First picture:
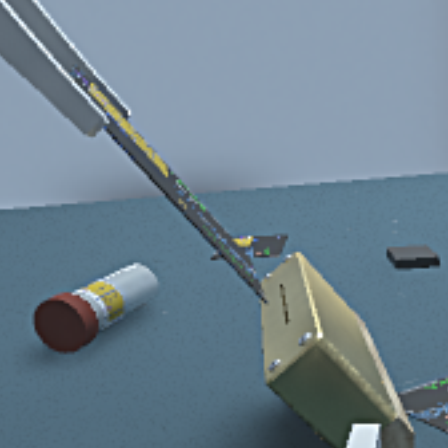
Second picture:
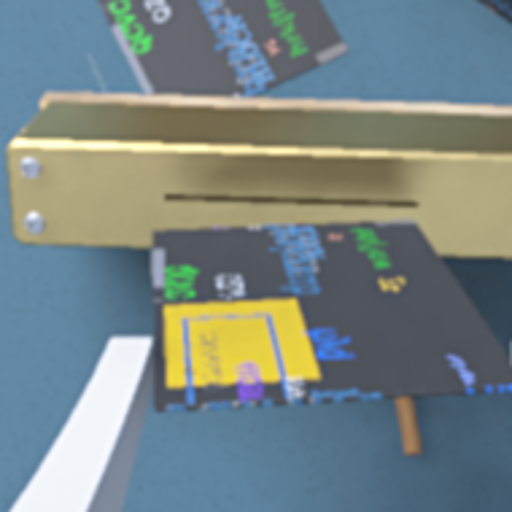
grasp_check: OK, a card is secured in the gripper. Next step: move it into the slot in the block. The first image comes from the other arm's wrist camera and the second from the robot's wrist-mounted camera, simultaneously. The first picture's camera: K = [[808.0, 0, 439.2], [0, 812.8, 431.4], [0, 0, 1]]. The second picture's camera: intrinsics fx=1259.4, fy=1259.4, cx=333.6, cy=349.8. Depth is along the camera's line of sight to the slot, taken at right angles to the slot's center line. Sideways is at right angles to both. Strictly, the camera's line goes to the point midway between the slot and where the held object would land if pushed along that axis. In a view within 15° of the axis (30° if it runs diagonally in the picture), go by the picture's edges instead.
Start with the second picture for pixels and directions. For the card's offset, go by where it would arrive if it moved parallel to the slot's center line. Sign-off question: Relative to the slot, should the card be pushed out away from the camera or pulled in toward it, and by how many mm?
In toward the camera, 2 mm
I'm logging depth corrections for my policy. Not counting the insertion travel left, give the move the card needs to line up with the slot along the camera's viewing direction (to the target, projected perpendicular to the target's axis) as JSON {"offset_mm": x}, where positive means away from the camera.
{"offset_mm": -2}
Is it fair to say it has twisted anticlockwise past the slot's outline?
Yes
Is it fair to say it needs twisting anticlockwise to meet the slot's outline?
No
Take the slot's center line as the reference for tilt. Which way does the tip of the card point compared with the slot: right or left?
Left
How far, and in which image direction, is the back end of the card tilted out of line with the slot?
7° to the right
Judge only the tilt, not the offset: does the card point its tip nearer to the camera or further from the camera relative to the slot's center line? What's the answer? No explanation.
further
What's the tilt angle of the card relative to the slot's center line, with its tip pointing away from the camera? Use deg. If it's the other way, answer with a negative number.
3
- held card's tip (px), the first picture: (257, 279)
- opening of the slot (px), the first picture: (284, 301)
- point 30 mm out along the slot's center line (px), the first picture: (225, 240)
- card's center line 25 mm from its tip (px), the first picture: (209, 226)
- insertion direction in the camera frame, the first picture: [0.61, 0.66, 0.44]
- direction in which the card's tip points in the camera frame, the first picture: [0.54, 0.62, 0.56]
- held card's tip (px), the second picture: (285, 226)
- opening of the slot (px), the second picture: (291, 200)
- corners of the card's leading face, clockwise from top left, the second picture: (159, 229), (407, 219), (407, 223), (159, 233)
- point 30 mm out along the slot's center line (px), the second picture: (286, 248)
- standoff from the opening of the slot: 12 mm
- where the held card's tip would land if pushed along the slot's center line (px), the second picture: (287, 207)
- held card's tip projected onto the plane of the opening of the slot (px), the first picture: (281, 304)
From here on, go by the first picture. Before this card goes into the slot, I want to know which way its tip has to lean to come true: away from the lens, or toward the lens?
Toward the lens
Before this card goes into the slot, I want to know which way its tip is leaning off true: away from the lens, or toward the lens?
Away from the lens
